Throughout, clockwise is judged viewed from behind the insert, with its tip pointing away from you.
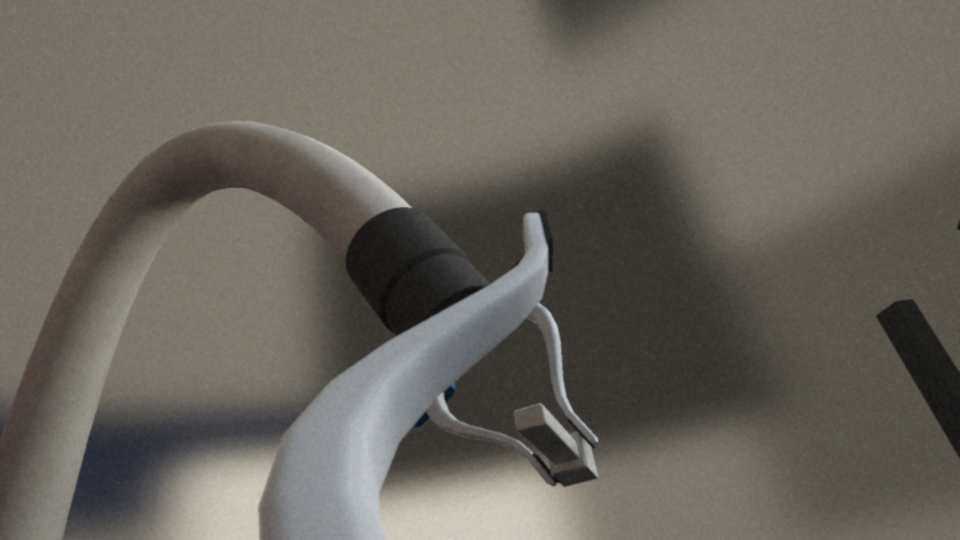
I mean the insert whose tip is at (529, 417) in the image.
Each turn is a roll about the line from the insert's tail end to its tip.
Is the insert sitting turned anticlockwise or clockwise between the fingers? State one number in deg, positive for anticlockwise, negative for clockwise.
28

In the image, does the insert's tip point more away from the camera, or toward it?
toward

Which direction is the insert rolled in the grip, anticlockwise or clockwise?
anticlockwise
